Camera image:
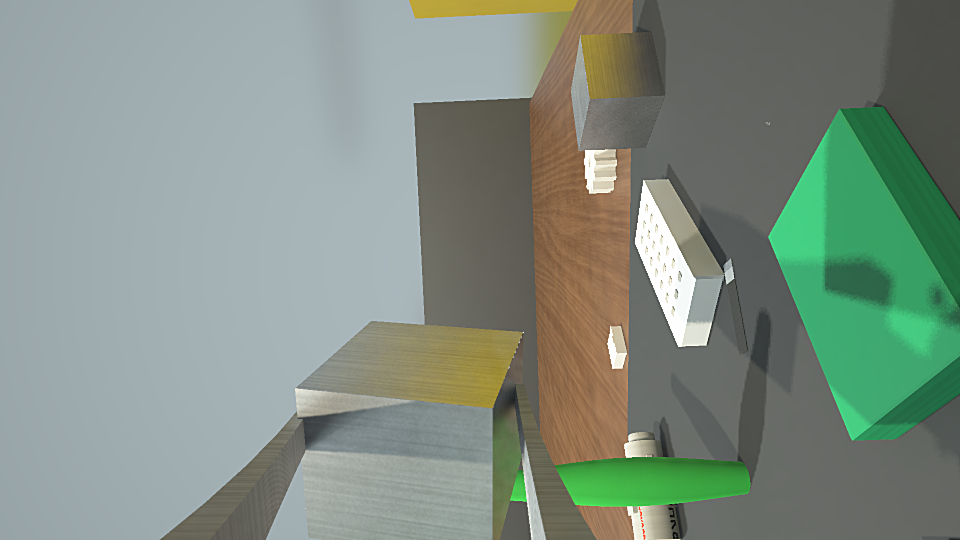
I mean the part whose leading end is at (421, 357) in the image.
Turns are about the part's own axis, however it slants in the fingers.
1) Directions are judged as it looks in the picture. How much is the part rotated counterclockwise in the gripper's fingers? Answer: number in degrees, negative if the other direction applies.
-13
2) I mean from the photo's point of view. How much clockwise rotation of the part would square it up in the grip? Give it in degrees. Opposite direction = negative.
-13
